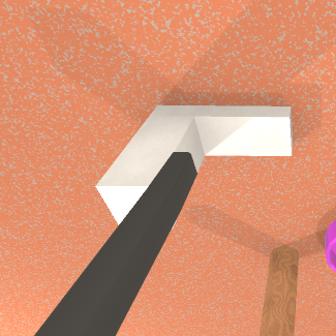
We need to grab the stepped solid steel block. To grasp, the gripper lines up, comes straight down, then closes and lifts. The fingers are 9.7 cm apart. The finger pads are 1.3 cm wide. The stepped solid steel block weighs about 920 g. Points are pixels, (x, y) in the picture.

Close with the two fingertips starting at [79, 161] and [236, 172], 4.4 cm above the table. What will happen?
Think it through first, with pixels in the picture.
Way in: clear.
The fingers overlap it by 3.0 cm from their tips.
Width at the pads: 3.1 cm
Once gripped, the pads press on it about 5° from head-on.
Weight: about 920 g
Center of mass: [189, 151], 1.3 cm horizontally from the middle of where it's gripped
The pads can hold that.
Answer: It's held firmly, and lifts cleanly.
